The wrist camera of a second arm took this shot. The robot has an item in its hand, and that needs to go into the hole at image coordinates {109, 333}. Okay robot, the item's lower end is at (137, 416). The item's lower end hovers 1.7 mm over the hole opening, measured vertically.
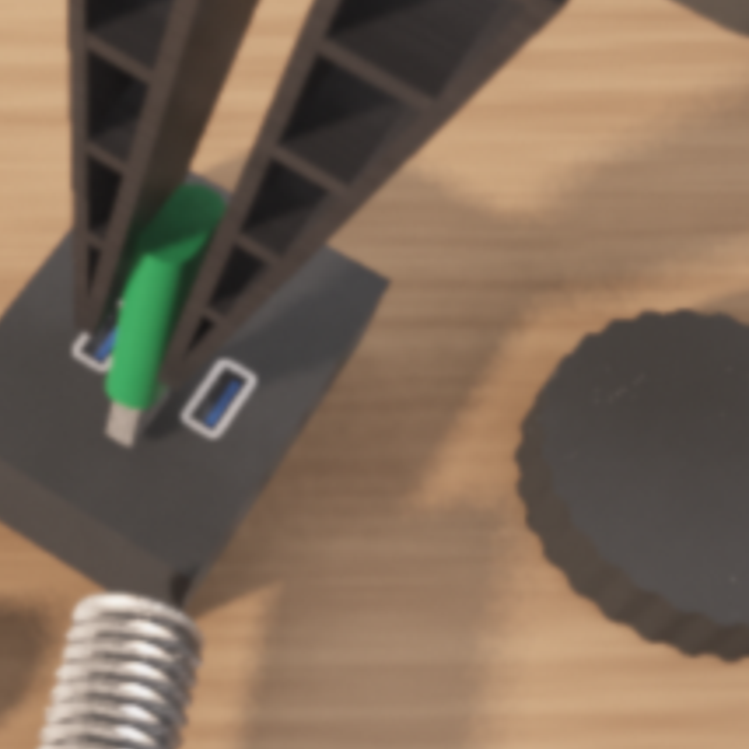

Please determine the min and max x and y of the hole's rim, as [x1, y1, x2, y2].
[77, 300, 140, 366]
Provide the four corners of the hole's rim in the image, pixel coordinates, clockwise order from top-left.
(116, 300), (140, 315), (102, 366), (77, 351)
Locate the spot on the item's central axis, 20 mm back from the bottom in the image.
(155, 339)
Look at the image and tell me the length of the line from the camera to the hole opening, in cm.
31.3 cm
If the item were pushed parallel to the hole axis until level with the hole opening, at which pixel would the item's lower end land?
(135, 421)
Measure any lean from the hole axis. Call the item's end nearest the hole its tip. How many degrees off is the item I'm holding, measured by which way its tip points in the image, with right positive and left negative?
3°
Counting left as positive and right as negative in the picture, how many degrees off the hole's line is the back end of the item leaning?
3°
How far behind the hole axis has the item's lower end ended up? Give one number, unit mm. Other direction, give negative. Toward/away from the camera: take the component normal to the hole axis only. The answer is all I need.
-14
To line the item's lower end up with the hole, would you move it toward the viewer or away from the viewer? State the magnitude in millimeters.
14 mm away
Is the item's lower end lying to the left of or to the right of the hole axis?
Right
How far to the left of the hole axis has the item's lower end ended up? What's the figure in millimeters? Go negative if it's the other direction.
-8
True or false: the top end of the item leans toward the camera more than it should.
False
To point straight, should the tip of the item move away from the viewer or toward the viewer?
away
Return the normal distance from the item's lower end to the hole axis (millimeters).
17
